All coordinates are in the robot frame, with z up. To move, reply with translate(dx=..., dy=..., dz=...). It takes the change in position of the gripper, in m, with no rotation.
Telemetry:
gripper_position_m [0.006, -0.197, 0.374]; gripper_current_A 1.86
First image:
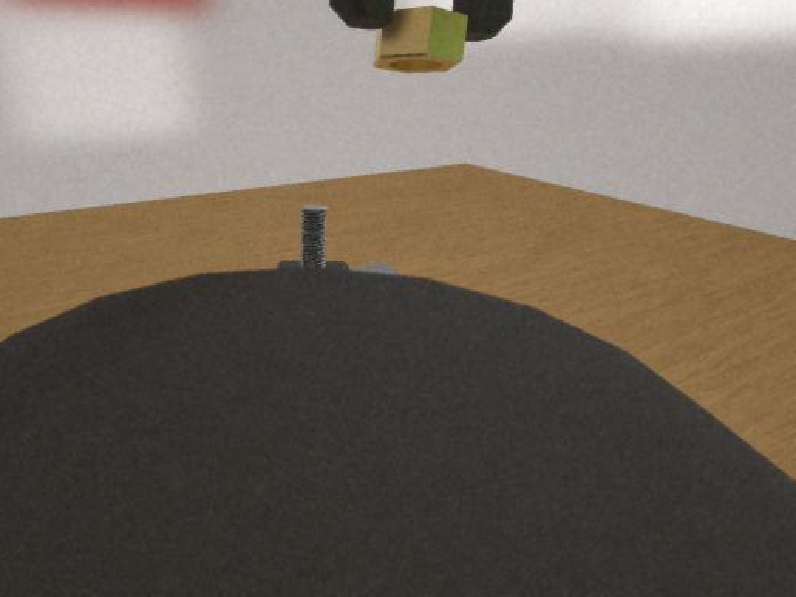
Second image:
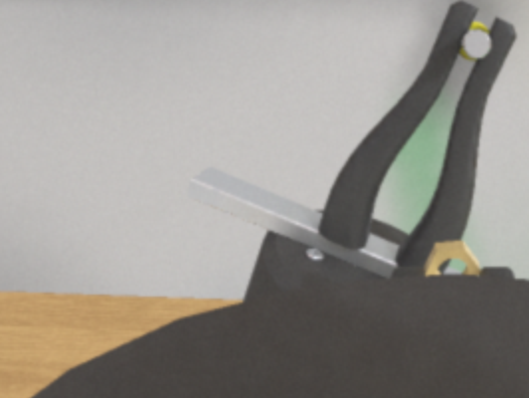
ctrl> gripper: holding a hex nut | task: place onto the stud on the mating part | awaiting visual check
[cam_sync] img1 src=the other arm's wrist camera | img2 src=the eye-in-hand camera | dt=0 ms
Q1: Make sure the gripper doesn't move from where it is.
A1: translate(dx=0.000, dy=0.000, dz=0.000)
